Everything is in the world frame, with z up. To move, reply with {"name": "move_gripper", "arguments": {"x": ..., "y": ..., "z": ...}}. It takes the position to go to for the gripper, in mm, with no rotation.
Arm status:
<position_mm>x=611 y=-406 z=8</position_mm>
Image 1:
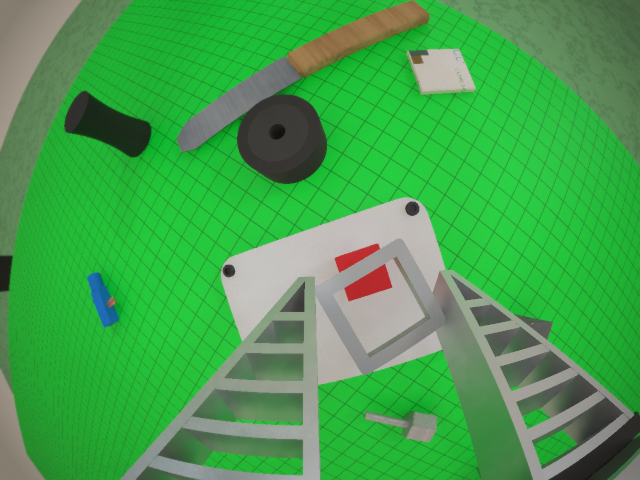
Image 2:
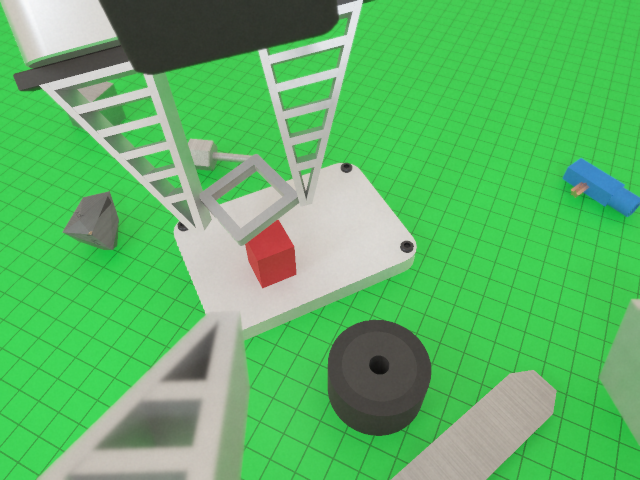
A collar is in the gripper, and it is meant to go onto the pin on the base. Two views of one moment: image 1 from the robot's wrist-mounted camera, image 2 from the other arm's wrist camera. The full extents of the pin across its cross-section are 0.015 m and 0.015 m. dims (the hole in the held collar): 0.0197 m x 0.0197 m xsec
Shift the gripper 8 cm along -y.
{"name": "move_gripper", "arguments": {"x": 611, "y": -486, "z": 8}}
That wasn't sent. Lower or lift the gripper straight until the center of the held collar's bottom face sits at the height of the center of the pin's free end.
{"name": "move_gripper", "arguments": {"x": 611, "y": -406, "z": -5}}
